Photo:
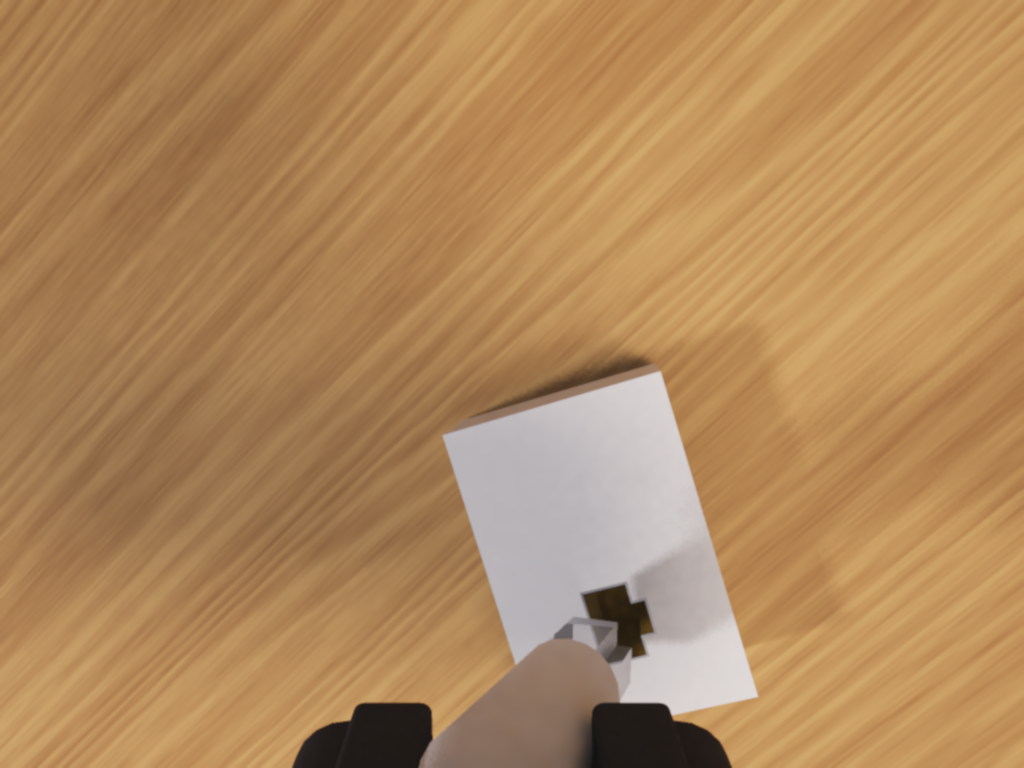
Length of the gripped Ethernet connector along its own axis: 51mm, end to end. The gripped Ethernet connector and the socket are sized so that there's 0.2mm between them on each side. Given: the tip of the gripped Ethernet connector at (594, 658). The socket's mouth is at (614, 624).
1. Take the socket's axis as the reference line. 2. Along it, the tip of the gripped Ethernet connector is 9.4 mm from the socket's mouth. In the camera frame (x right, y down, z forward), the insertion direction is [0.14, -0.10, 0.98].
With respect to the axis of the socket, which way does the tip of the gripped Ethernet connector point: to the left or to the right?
Right

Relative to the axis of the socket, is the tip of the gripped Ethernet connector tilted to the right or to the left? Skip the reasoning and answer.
Right

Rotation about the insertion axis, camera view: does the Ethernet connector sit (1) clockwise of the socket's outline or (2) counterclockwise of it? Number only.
1

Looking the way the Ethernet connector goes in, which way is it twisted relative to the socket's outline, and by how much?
Clockwise, 18°

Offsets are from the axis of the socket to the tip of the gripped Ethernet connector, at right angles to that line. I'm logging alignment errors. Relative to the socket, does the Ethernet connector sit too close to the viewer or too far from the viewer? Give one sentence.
It sits too far from the viewer.

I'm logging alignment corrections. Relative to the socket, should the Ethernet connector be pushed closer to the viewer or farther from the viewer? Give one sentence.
It should be pushed closer to the viewer.

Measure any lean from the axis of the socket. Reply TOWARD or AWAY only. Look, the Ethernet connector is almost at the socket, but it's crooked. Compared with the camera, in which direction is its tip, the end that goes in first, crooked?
AWAY

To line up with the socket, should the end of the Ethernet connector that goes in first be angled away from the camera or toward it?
toward

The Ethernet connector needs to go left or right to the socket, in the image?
Right
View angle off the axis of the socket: 24 deg
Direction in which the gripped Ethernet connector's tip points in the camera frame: [0.33, 0.07, 0.94]
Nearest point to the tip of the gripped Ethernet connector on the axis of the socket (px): (614, 651)
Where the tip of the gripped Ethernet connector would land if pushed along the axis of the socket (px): (595, 631)
